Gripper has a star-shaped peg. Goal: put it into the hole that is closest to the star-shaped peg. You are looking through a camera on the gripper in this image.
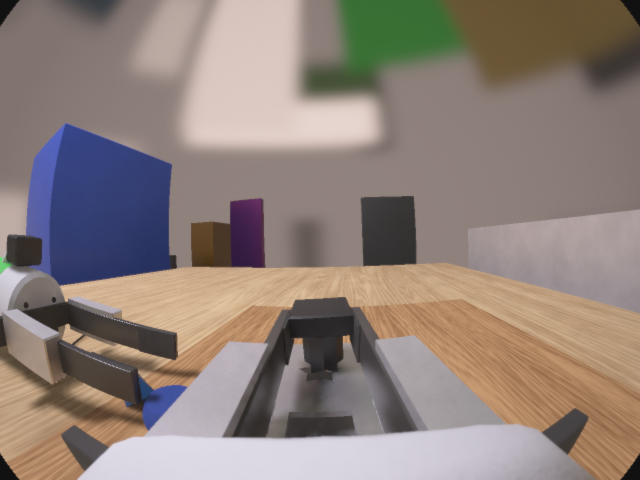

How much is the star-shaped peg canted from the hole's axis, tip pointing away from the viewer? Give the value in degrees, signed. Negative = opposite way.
+3
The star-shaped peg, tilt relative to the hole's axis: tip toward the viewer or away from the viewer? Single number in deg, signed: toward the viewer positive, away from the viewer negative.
-3
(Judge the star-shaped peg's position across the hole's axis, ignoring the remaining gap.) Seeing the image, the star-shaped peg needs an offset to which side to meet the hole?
The left
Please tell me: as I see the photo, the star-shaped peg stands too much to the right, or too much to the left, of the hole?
Too much to the right
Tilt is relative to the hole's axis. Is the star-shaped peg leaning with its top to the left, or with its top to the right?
Top to the left
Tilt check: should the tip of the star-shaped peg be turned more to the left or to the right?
left
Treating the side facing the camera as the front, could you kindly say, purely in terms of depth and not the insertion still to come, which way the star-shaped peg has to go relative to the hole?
Toward the front
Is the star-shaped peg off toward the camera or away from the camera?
away from the camera
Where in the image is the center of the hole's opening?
[320, 371]
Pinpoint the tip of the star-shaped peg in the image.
[324, 365]
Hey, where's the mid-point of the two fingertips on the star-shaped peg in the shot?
[321, 324]
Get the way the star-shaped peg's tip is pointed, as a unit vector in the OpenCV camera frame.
[0.06, 1.00, 0.04]
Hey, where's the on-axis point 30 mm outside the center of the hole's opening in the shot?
[318, 327]
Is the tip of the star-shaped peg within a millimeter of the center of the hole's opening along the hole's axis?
Yes
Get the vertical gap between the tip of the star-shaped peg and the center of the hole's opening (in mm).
1
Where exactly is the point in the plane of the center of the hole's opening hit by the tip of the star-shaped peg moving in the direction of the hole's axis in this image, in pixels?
[324, 366]
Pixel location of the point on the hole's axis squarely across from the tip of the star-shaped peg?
[320, 370]
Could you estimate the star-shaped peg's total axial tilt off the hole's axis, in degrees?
3
